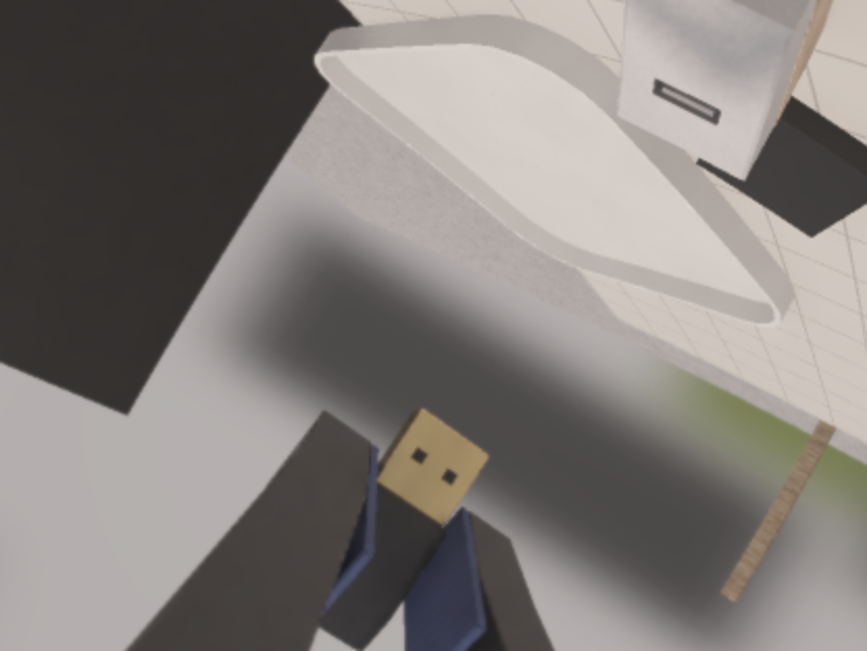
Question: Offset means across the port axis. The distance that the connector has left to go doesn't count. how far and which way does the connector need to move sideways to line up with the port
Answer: 3.4 mm right

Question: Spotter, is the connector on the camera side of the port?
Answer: Yes

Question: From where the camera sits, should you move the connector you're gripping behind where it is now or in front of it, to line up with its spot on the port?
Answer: Behind

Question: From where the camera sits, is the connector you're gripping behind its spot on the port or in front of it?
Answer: In front
